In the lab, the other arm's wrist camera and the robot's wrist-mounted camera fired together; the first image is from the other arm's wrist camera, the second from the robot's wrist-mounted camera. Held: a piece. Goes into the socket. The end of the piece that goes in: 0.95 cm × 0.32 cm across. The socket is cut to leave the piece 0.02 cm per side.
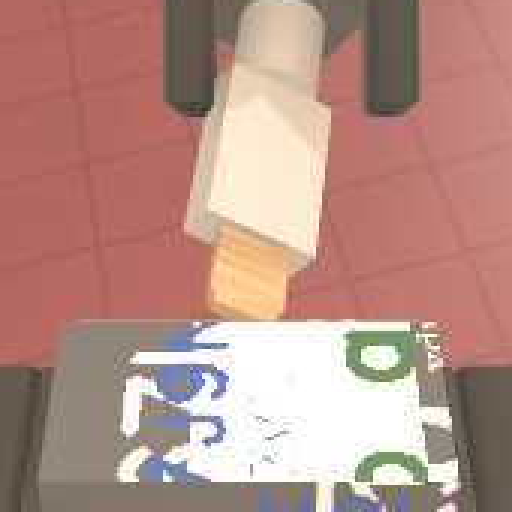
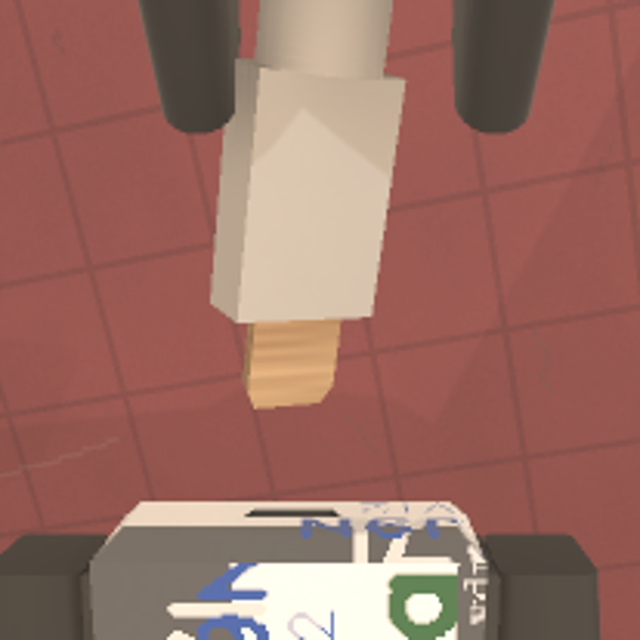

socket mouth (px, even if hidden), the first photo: (248, 376)
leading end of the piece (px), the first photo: (238, 316)
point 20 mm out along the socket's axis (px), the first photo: (248, 238)
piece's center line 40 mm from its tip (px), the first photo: (279, 47)
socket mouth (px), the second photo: (292, 513)
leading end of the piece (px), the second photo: (281, 401)
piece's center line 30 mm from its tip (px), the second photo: (317, 87)
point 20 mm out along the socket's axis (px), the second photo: (290, 312)
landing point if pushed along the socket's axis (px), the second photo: (283, 505)
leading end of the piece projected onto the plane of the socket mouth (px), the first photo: (237, 396)
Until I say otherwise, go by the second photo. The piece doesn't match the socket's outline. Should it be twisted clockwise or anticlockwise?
clockwise
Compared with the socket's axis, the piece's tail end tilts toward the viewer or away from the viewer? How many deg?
toward, 13°
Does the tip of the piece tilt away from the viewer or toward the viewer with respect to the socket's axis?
away
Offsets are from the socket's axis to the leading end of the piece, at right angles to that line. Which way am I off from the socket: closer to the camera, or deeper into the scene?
Deeper into the scene.
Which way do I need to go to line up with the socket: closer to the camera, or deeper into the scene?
Closer to the camera.
